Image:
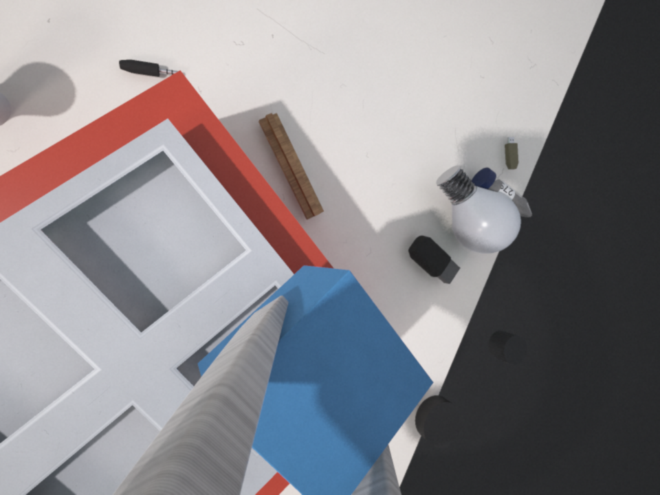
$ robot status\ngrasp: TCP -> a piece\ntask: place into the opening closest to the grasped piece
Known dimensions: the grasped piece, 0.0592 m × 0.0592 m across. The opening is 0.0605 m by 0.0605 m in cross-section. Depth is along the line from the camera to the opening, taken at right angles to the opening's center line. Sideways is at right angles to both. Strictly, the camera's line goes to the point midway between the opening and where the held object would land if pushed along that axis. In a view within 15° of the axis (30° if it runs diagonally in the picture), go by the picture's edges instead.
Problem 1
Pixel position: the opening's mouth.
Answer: [266, 368]
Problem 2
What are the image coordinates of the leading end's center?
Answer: [295, 357]
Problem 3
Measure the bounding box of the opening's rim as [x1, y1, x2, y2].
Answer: [175, 285, 343, 452]
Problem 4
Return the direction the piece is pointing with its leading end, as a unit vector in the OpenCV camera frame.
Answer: [-0.45, 0.02, 0.89]
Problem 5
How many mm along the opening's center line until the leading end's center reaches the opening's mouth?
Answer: 24.4 mm
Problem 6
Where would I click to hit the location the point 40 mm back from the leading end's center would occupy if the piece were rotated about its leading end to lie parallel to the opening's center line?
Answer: [320, 395]
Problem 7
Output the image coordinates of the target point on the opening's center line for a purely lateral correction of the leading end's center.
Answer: [273, 387]
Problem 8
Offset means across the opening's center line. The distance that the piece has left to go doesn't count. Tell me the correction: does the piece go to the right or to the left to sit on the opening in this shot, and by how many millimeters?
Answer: To the left, 14.5 millimeters
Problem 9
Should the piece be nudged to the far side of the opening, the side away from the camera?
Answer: Yes
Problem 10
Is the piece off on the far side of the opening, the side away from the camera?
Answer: No
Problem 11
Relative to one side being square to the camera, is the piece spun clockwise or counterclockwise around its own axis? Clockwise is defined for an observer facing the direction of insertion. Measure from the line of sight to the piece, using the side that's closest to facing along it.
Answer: Clockwise
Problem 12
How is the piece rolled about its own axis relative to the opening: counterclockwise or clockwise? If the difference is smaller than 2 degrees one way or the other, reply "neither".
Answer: neither
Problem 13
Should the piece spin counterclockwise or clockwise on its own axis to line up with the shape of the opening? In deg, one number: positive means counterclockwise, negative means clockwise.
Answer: -1
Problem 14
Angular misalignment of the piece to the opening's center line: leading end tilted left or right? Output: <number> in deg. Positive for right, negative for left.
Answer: -8
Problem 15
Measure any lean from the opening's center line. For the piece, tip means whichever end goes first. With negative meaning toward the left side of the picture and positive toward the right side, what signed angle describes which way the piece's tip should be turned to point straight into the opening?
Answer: +8°
